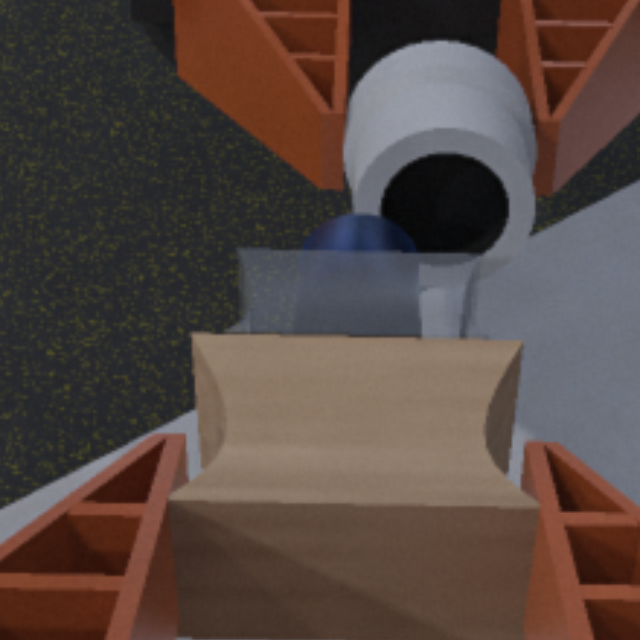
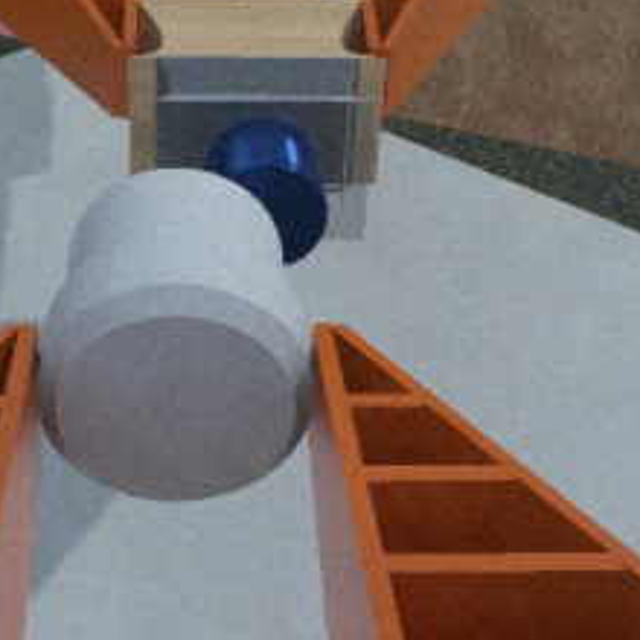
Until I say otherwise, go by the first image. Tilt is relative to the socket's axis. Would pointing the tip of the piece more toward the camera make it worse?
Yes
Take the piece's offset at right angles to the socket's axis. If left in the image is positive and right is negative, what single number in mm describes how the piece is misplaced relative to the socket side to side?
+10.1 mm
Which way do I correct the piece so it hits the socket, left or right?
right
